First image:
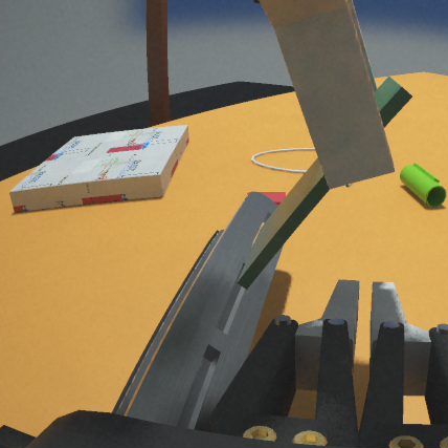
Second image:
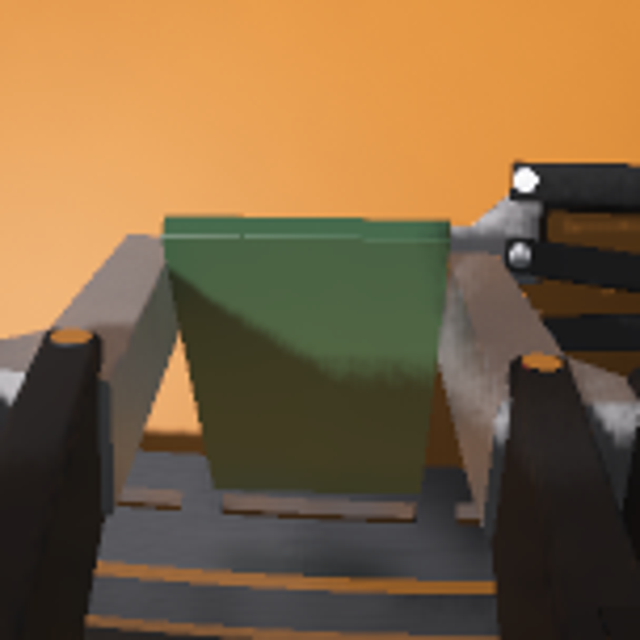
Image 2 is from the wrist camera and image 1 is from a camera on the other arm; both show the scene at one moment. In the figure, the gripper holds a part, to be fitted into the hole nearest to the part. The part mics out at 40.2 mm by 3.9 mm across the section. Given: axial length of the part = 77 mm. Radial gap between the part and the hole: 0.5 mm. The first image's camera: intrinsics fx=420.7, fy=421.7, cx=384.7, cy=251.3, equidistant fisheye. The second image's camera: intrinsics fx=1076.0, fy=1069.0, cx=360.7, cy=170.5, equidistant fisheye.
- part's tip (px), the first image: (253, 256)
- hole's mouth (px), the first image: (236, 295)
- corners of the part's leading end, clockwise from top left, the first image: (260, 229), (267, 234), (246, 290), (236, 283)
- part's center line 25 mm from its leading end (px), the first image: (294, 204)
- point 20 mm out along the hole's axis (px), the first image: (265, 262)
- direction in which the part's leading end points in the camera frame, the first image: [-0.66, 0.68, 0.31]
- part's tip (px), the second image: (317, 484)
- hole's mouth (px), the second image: (319, 509)
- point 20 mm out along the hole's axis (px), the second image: (323, 461)
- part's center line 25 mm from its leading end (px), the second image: (314, 419)
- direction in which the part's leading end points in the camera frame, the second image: [-0.01, 0.70, 0.71]
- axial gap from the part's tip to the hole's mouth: 18.5 mm
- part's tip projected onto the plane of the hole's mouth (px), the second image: (313, 527)
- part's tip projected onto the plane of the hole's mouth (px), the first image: (227, 286)
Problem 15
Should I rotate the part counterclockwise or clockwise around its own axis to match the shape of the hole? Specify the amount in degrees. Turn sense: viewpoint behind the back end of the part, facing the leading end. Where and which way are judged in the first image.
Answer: 0.0°
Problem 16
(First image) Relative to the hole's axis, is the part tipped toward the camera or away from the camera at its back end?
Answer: away
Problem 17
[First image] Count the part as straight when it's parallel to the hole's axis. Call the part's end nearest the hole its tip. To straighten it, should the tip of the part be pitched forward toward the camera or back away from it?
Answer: The tip should be pitched back away from the camera.
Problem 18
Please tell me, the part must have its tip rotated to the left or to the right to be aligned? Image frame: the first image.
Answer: To the left.
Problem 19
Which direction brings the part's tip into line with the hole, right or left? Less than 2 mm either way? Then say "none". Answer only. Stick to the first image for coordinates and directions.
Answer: right
